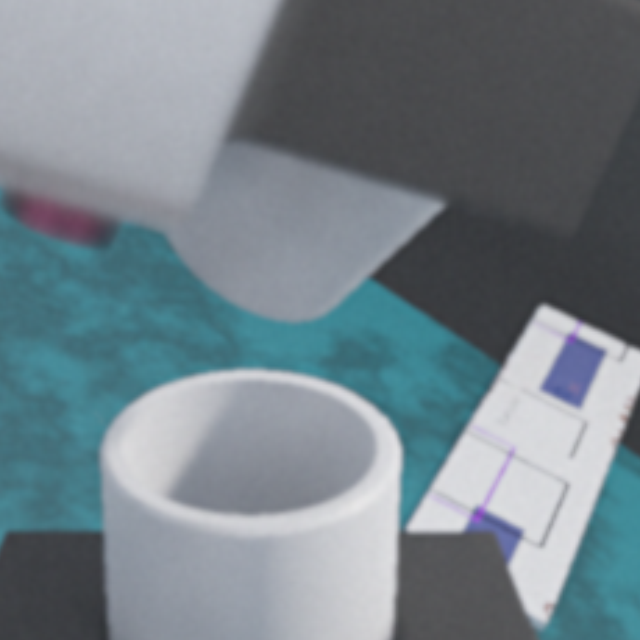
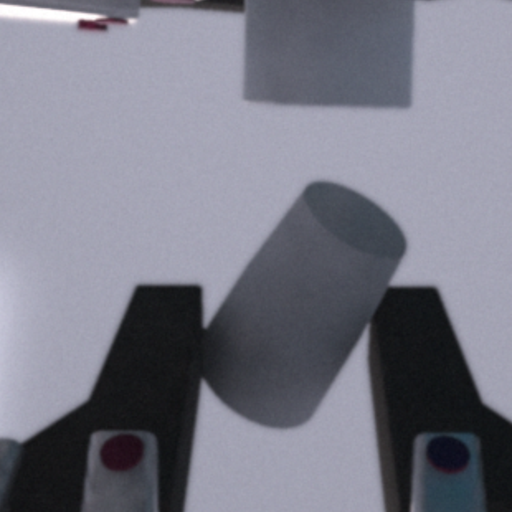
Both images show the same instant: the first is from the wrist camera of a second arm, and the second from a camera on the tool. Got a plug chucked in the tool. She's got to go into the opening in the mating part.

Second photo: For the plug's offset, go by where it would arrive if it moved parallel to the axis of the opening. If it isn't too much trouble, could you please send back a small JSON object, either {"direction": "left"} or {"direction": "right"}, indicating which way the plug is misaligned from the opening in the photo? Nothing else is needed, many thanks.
{"direction": "right"}

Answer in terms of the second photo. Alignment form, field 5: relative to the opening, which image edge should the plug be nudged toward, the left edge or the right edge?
Left edge

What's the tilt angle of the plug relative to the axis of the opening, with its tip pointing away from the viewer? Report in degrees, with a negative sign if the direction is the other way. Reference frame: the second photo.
-21.9

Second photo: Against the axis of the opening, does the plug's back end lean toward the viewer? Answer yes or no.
No

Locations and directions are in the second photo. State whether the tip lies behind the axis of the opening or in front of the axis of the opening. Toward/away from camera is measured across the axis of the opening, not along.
Behind

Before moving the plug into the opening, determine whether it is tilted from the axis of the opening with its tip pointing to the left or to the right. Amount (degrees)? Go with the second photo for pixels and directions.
27.2° right
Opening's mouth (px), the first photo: [250, 442]
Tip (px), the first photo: [252, 236]
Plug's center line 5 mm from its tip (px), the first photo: [287, 190]
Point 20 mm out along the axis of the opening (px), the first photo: [250, 188]
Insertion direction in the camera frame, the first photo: [0.00, 0.92, 0.38]
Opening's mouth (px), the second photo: [326, 107]
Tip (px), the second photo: [356, 218]
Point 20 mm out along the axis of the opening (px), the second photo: [321, 264]
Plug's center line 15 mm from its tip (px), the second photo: [301, 303]
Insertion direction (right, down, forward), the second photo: [0.03, -1.00, 0.03]
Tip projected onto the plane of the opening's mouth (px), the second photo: [359, 108]
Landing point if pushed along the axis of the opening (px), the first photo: [252, 408]

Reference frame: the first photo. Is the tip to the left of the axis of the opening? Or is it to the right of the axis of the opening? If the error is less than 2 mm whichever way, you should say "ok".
ok

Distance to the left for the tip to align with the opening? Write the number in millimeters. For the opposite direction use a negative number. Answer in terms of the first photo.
0.1
